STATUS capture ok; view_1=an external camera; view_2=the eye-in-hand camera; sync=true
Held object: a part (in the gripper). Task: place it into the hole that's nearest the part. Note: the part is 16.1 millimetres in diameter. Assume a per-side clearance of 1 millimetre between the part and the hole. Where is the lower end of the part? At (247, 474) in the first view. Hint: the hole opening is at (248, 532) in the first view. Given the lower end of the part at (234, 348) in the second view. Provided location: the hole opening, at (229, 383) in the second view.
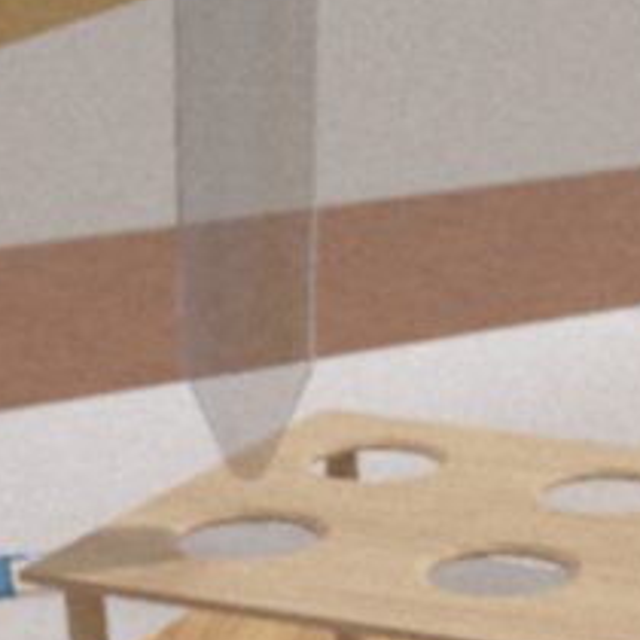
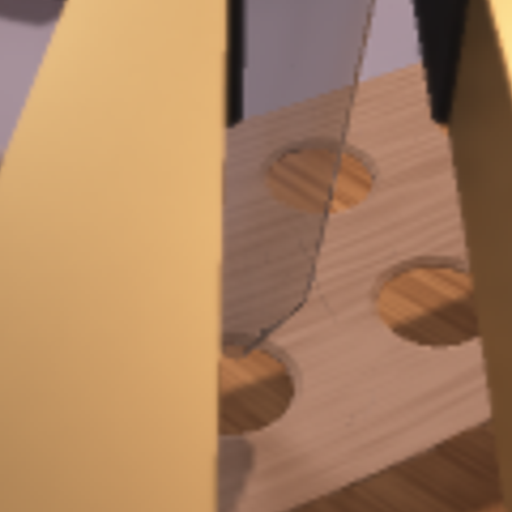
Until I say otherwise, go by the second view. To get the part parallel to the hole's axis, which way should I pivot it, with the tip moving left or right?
Right
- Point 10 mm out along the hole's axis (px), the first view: (243, 456)
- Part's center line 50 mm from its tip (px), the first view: (245, 71)
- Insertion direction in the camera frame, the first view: [-0.02, 0.90, 0.43]
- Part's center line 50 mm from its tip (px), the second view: (289, 67)
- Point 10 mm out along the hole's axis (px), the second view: (230, 339)
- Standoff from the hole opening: 8 mm
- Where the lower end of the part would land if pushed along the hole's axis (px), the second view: (233, 383)
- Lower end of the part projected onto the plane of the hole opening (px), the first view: (251, 534)
